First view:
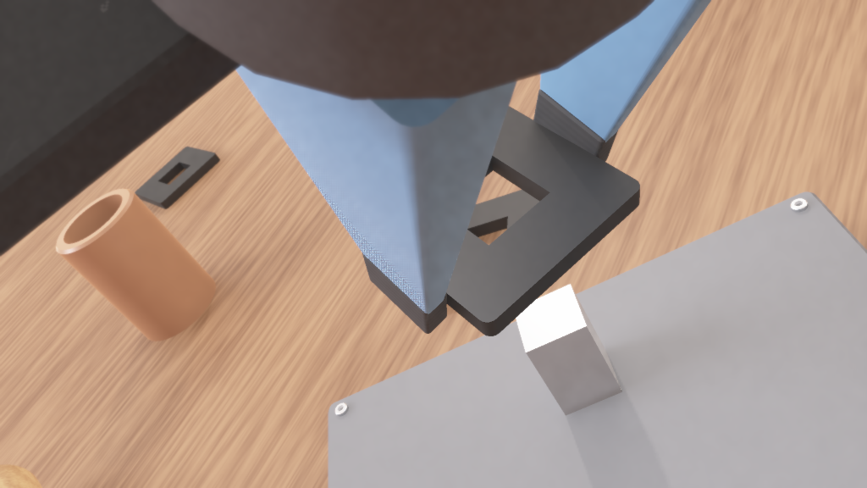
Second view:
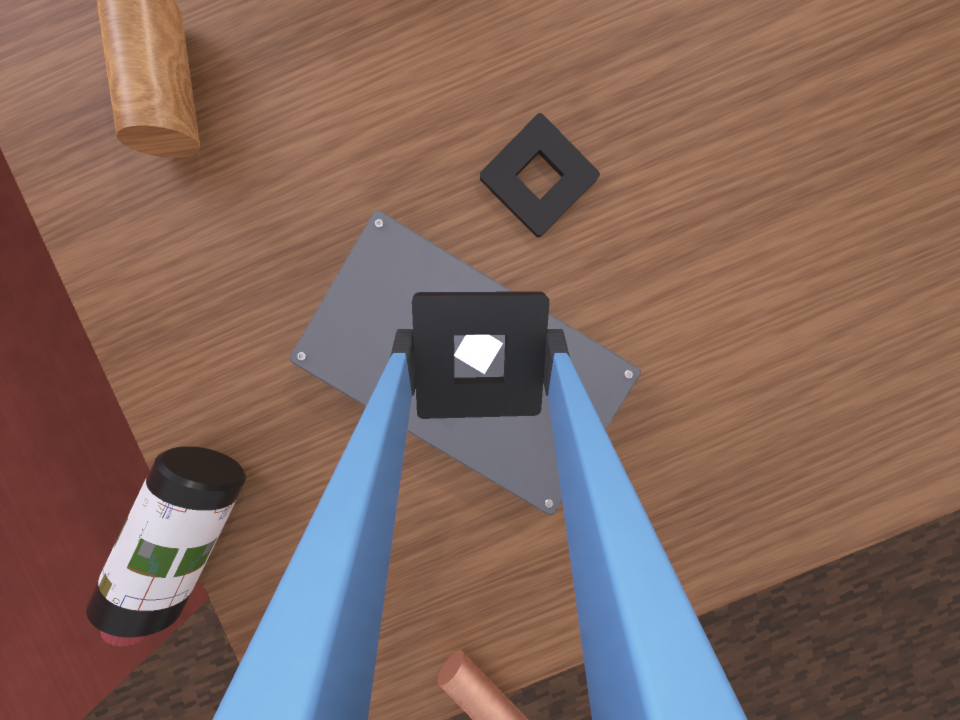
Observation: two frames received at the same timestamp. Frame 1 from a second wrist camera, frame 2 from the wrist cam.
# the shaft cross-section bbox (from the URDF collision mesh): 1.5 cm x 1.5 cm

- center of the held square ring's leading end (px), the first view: x=492, y=213
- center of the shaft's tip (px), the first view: x=548, y=317
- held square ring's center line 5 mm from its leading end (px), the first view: x=489, y=198
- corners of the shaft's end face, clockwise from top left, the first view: x=513, y=309, x=570, y=284, x=586, y=325, x=525, y=352
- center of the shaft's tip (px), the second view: x=478, y=349
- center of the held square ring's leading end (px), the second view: x=479, y=354
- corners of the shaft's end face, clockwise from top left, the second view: x=472, y=325, x=502, y=343, x=484, y=373, x=453, y=355
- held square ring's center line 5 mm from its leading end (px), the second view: x=480, y=359
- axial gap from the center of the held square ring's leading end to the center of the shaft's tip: 34 mm
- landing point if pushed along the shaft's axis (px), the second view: x=479, y=351
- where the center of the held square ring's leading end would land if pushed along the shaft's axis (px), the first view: x=552, y=317
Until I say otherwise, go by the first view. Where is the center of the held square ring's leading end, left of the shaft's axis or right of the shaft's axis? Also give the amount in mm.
right, 1 mm
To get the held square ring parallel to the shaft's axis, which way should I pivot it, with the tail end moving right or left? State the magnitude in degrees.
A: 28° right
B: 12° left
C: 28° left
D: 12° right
B
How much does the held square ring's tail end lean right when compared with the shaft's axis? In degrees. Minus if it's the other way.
+12
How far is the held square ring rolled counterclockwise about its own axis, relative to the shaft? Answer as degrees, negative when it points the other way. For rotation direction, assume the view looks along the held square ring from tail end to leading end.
+31
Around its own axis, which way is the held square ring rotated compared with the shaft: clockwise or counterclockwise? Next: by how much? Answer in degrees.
counterclockwise, 31°
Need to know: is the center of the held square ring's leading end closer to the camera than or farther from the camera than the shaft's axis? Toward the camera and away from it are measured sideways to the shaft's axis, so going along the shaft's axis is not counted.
closer
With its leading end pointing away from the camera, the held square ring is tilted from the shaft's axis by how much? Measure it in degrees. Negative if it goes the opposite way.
+17
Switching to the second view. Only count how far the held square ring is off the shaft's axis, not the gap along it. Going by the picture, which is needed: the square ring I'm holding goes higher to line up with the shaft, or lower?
higher
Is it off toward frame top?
No
